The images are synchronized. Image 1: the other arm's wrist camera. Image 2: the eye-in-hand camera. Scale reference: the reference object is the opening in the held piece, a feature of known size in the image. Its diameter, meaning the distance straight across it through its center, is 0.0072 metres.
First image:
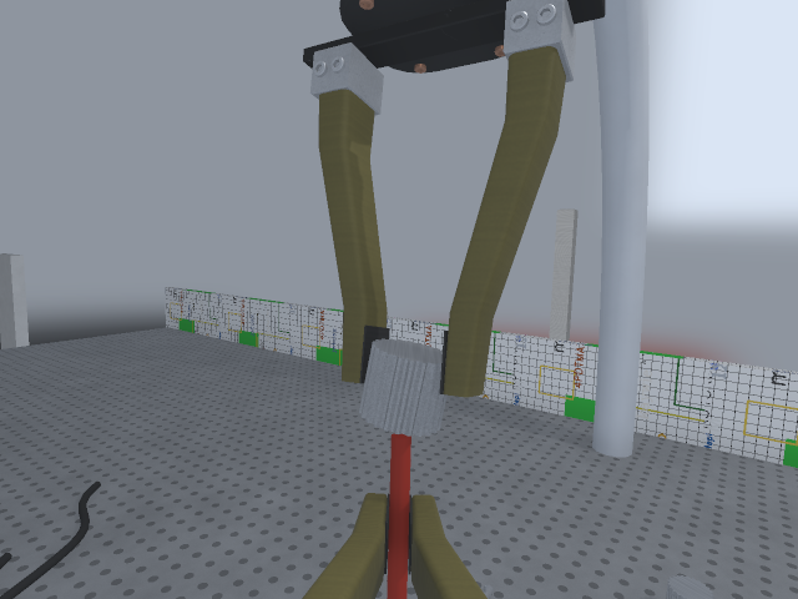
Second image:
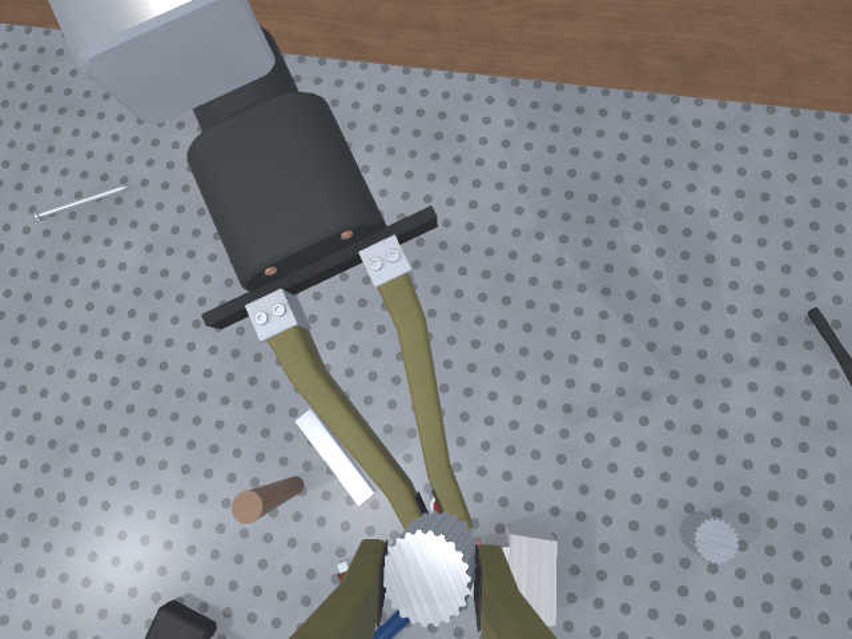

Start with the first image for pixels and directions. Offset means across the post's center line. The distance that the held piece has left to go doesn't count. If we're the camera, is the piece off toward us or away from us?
toward us
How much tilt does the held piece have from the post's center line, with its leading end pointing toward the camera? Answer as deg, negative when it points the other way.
-7
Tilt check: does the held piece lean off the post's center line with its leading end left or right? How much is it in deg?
Left, 10 degrees
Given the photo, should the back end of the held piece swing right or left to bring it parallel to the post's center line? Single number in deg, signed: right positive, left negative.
-10
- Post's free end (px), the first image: (401, 435)
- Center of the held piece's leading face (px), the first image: (399, 418)
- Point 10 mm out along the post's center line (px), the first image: (402, 406)
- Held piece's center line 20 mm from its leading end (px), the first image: (411, 361)
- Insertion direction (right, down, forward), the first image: [-0.03, 1.00, 0.01]
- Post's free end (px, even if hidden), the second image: (441, 553)
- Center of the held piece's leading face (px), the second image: (440, 552)
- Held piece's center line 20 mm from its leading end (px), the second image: (427, 573)
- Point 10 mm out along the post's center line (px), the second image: (441, 563)
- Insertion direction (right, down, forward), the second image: [0.02, 0.08, 1.00]
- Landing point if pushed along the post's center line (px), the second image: (440, 545)
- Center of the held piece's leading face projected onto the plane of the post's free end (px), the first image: (399, 437)
